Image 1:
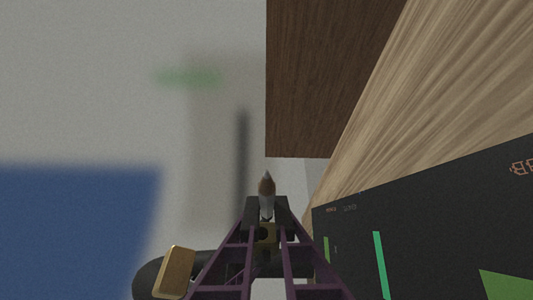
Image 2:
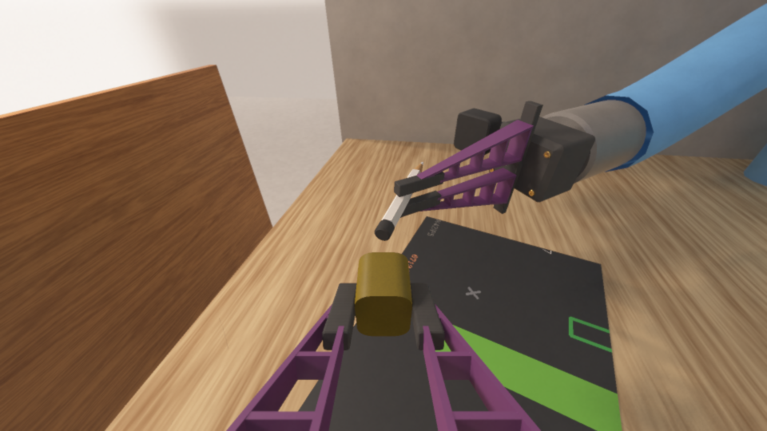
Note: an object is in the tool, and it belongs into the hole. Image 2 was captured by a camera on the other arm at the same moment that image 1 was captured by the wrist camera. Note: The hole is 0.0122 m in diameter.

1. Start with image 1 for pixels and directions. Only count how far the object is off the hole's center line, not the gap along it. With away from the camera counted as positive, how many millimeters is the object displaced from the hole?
1.4 mm

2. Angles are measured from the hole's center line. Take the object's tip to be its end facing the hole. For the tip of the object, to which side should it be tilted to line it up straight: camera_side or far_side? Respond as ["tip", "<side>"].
["tip", "camera_side"]

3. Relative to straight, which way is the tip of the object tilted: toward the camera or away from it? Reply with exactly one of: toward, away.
away

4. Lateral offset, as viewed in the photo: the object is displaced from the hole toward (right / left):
Right
